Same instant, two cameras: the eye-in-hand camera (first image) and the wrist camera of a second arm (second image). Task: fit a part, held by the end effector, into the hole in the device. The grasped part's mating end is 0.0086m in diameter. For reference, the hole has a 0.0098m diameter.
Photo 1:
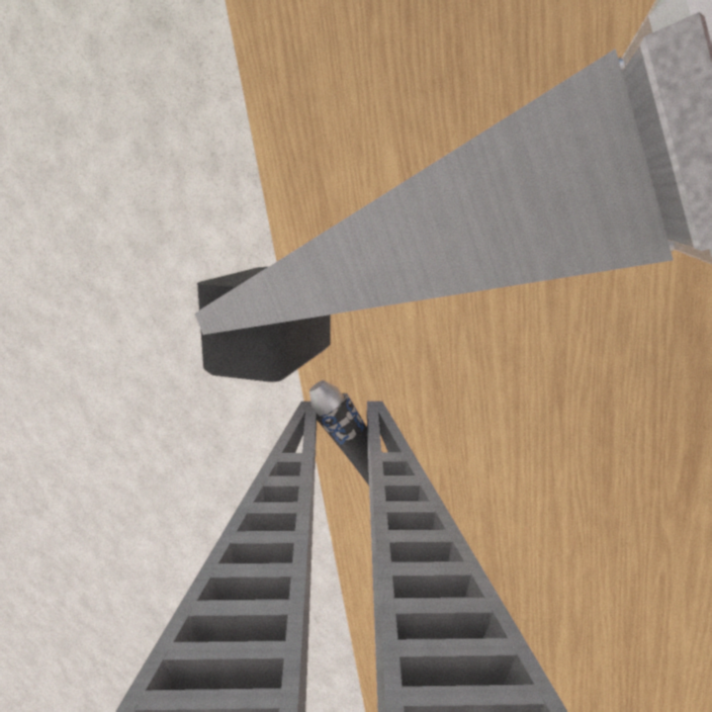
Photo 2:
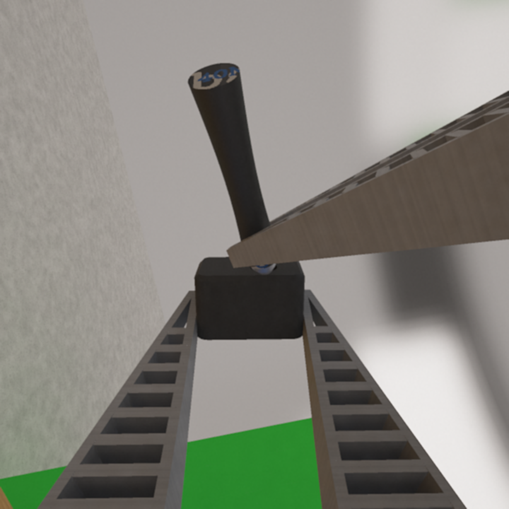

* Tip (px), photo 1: (317, 385)
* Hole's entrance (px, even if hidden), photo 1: (270, 365)
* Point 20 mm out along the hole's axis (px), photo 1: (273, 433)
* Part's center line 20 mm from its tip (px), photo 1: (357, 442)
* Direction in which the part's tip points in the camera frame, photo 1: [-0.53, -0.80, -0.26]
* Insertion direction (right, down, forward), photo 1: [0.01, -0.96, -0.28]
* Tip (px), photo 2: (265, 268)
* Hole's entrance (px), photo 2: (263, 267)
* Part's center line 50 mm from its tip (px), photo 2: (229, 133)
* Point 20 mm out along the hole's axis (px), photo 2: (263, 212)
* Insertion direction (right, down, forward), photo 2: [0.00, 0.95, 0.30]
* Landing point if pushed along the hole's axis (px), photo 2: (265, 280)
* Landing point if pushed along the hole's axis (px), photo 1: (316, 370)

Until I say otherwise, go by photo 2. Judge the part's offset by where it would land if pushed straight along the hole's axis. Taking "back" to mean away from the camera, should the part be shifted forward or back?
back

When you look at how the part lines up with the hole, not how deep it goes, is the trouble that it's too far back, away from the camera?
No

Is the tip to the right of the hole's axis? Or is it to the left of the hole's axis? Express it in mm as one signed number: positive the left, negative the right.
-0.6

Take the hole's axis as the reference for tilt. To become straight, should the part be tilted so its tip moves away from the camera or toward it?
It should be tilted so its tip moves toward the camera.

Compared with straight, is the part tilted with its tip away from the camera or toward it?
It's tilted with its tip away from the camera.

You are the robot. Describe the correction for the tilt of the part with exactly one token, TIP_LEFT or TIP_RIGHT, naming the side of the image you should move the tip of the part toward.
TIP_LEFT

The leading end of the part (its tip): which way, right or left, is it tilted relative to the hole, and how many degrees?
Right, 9.8°

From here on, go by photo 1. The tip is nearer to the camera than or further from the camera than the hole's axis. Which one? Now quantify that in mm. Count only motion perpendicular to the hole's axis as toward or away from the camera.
Nearer, 5.6 mm

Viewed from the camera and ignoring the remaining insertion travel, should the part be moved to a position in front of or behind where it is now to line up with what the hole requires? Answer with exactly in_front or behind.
behind
